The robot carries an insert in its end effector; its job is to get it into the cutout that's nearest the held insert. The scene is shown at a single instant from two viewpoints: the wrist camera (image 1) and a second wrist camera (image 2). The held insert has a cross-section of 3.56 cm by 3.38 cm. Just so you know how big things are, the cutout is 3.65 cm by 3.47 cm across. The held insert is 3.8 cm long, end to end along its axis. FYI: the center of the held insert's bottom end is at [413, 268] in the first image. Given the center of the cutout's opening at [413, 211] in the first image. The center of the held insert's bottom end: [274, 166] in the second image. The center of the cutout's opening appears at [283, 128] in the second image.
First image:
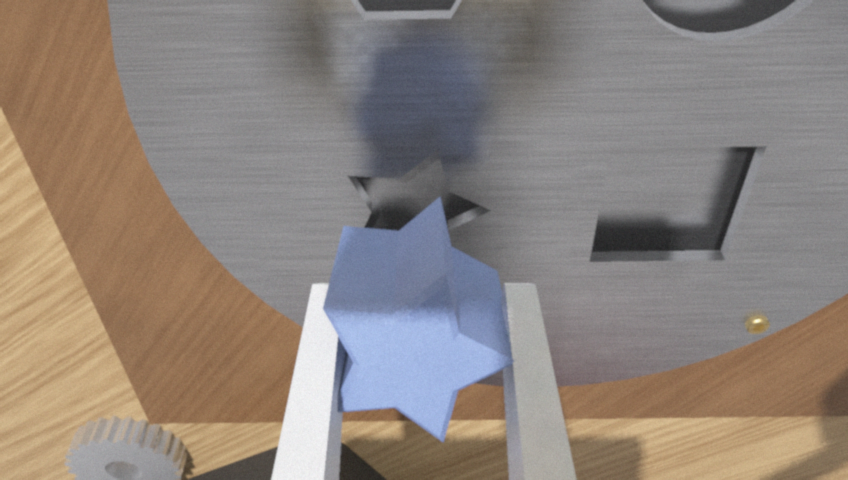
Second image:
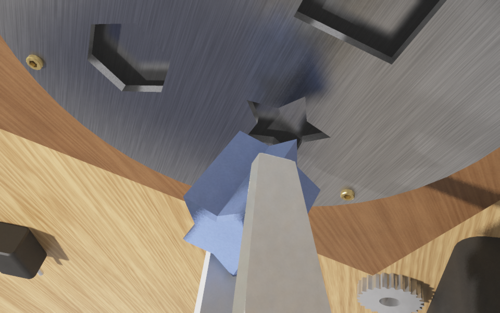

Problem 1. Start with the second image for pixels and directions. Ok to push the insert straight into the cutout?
Not yet. Tilt the insert's back end 16° to the right and 5° away from the viewer, pivoting on its leading end. Then push it straight in.
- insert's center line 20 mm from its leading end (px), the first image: [412, 313]
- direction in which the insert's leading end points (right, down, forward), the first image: [0.00, -0.41, 0.91]
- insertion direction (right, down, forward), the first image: [0.00, -0.66, 0.75]
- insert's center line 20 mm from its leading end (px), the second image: [249, 202]
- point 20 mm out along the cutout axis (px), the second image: [274, 166]
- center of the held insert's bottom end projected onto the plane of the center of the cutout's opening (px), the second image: [282, 127]
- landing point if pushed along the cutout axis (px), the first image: [414, 211]
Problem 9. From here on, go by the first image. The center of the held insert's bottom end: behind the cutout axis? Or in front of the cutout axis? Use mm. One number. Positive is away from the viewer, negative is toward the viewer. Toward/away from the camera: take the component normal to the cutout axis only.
-0.1
